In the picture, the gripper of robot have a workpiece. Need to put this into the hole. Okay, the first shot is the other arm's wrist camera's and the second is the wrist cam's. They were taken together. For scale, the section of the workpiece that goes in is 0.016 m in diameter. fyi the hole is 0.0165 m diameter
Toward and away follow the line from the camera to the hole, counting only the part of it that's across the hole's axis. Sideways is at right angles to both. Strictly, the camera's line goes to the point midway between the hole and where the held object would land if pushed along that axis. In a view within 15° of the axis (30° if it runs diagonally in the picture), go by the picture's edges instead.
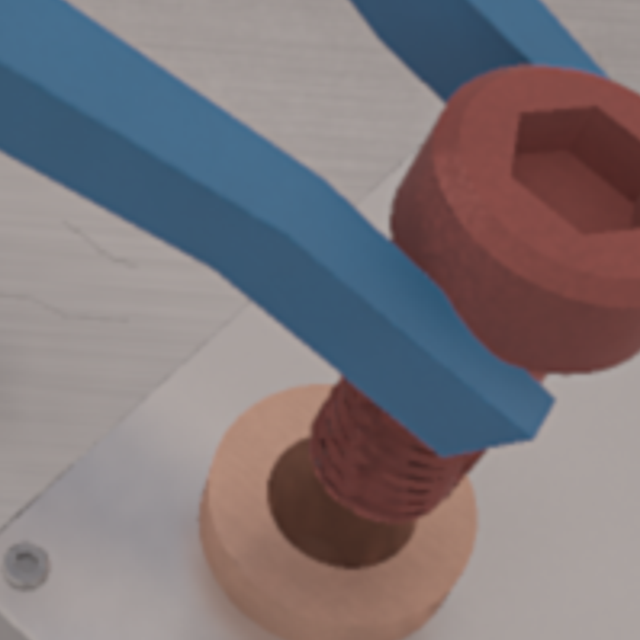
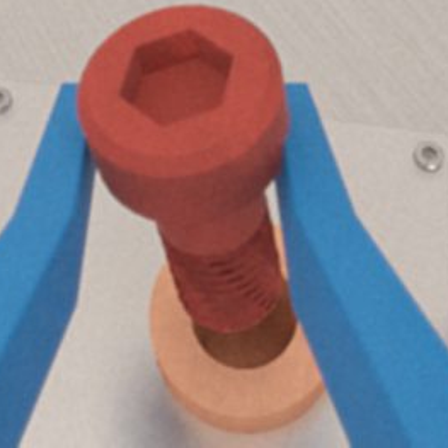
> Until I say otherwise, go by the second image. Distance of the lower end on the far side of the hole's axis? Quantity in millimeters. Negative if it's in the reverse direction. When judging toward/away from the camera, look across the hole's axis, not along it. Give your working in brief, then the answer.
The second image: lower end at [229, 281], hole at [244, 311]
The first image: lower end at [378, 458], hole at [342, 499]
Let g be the gap along the axis, d the offset away from the second image's camera, and s the offset to the right in the second image
s ≈ -1.7 mm
In the second image it looks 4.2 mm out along the axis: 0.35 g + 0.94 d + 0.01 s = 4.2
In the first image it looks 5.4 mm out along the axis: 0.49 g - 0.04 d - 0.87 s = 5.4
Solving: g = 8.1 mm, d = 1.5 mm
Final answer: 1.5
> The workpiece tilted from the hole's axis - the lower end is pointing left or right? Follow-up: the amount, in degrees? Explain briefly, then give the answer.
Lower end at [229, 281]
30 mm back along its center line: [200, 166]
If it were straight, that would be at [220, 185]
The difference has a component of 18.4 px left
At about 7.8 px/mm, that's 18.4 / 7.8 = 2.4 mm
Its upper end leans asin(2.4 / 30) = 5° that way, so its lower end points right
Final answer: right, 5 degrees
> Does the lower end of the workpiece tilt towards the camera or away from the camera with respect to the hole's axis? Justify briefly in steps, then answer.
If it were straight, the workpiece would be seen about 22° from end-on
It's seen about 28° from end-on
Its upper end leans 28 - 22 = 6° away from the camera, so its lower end points towards the camera
Final answer: towards
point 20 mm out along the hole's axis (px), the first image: [384, 408]
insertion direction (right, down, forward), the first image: [-0.03, 0.54, 0.84]
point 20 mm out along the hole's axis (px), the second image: [239, 256]
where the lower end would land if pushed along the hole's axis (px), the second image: [231, 302]
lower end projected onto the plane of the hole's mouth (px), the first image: [361, 493]
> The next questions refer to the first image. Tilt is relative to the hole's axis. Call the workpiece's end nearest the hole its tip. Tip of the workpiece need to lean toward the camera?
No
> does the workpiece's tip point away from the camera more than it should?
no
